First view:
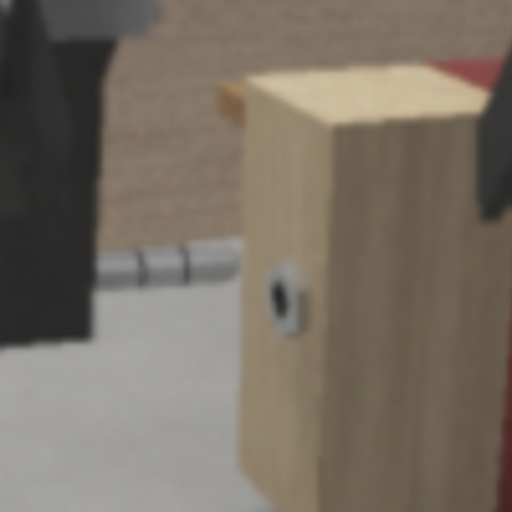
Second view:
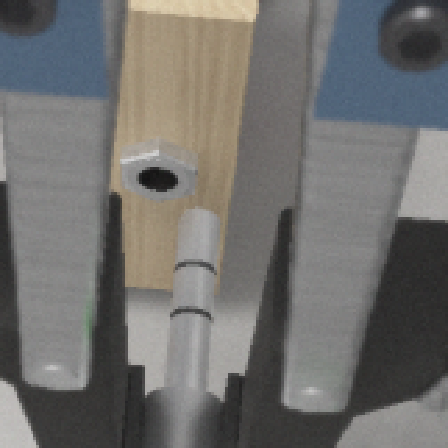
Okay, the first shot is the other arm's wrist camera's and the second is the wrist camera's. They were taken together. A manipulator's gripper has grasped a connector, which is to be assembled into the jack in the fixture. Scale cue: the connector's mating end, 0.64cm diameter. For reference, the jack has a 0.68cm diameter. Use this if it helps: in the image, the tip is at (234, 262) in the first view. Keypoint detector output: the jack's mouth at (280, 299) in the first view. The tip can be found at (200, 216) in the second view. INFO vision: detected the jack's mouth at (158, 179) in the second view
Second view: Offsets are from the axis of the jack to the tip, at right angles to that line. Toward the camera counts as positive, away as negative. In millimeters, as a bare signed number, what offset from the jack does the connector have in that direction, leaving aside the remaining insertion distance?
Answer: 10.5

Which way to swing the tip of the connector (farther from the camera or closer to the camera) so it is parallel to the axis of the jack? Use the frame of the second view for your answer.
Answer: Closer

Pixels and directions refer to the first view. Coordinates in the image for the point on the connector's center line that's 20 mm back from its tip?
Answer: (118, 271)

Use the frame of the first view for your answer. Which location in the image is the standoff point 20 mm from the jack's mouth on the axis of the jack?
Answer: (169, 312)

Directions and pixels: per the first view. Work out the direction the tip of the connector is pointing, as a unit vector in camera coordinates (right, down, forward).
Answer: [0.93, -0.08, 0.37]

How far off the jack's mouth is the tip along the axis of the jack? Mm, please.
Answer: 11.7 mm

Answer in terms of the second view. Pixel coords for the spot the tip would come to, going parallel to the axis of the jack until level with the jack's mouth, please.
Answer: (207, 145)

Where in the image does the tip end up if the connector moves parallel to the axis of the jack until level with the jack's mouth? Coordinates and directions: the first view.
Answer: (300, 255)

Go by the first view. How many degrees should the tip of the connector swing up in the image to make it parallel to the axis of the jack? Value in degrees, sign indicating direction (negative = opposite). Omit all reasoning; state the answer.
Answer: +2
